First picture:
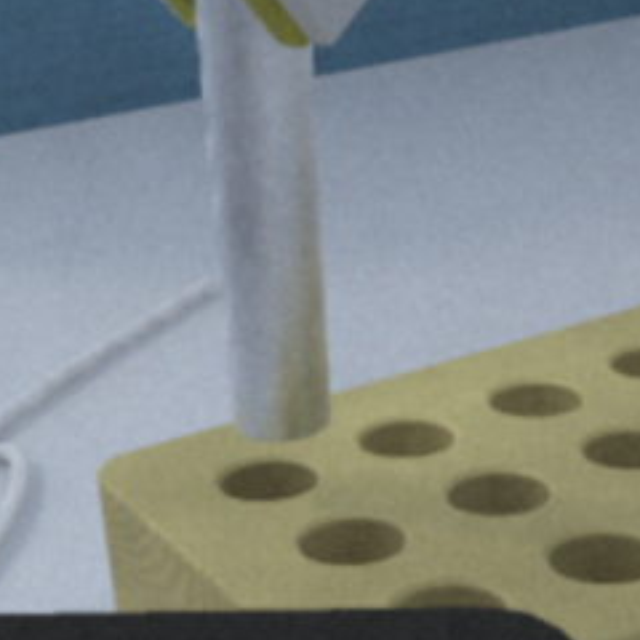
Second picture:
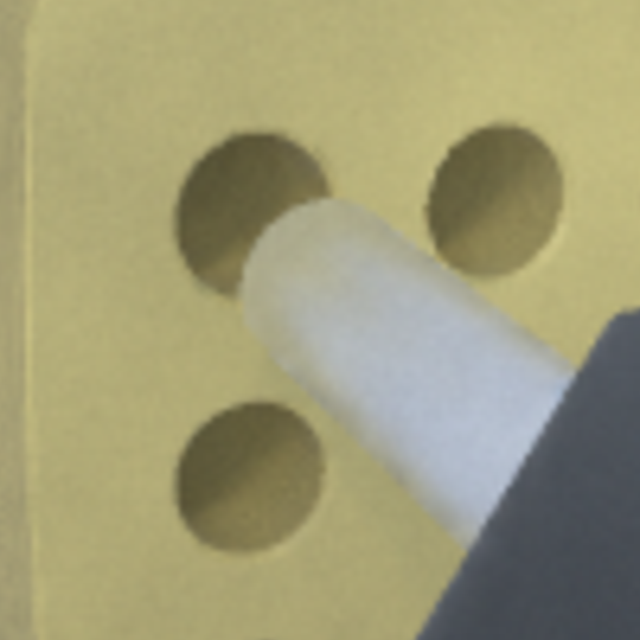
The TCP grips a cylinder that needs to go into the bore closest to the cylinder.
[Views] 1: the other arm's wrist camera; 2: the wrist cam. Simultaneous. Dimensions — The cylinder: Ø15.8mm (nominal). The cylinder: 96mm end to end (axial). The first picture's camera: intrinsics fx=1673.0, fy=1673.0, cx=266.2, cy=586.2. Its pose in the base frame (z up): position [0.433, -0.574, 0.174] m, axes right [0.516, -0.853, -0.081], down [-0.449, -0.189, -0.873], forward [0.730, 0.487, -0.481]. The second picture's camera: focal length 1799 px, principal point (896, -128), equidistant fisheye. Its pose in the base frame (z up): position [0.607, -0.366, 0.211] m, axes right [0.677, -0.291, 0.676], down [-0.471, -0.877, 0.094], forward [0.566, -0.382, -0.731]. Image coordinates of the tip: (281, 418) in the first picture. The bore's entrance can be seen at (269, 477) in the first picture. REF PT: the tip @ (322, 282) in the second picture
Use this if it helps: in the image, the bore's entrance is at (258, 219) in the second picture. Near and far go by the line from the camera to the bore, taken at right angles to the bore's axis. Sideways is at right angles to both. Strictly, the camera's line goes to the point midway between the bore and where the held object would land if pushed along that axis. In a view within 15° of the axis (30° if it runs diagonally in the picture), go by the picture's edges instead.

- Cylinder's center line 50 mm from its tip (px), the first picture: (259, 107)
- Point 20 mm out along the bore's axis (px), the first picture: (258, 362)
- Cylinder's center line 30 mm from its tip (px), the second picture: (479, 421)
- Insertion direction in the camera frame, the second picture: [-0.68, -0.09, 0.73]
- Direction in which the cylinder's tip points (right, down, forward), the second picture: [-0.65, -0.17, 0.74]
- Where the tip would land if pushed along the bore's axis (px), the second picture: (274, 249)
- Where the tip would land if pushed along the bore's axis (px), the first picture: (287, 481)
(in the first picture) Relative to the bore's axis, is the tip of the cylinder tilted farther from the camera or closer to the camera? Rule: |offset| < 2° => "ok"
Farther
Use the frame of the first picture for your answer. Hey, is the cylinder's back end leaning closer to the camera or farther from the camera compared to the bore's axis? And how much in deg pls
Closer, 5°
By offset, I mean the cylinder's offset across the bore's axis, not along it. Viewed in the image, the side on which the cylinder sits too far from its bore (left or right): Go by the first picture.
Right
